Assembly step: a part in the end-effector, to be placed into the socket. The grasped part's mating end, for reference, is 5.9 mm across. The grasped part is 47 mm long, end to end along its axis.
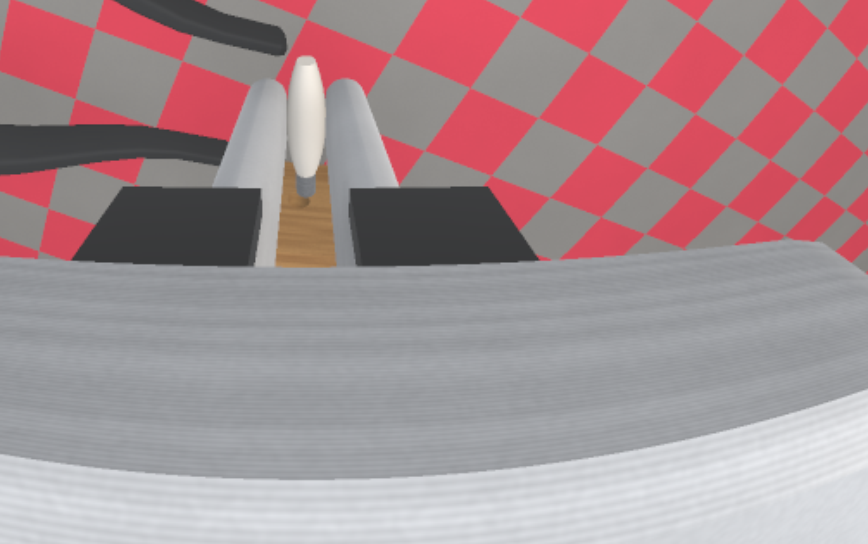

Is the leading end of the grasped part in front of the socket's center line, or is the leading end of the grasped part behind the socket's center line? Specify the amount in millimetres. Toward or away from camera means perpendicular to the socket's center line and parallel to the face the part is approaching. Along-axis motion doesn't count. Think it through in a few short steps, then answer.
Tip at (306,191), socket at (298,200)
Gap along the axis ≈ 1.1 mm
Pushed straight in, it lands at (305,193)
Its miss has a component of 7.6 px away from the viewer
Scale that way ≈ 2.27 px/mm
Offset = 7.6 / 2.27 = 3.3 mm
Final answer: 3.3 mm behind

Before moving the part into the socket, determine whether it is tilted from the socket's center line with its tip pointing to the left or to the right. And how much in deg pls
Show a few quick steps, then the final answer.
Tip at (306,191)
30 mm back along its center line: (306,112)
If it were straight, that would be at (319,113)
The difference has a component of 13.4 px to the left
At about 3.61 px/mm, that's 13.4 / 3.61 = 3.7 mm
Its tail end leans asin(3.7 / 30) = 7° that way, so its tip points to the right
Final answer: 7° right
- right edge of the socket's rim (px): (309,202)
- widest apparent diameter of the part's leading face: 19 px
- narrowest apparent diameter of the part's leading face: 13 px
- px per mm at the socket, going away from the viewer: 2.3
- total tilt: 7°
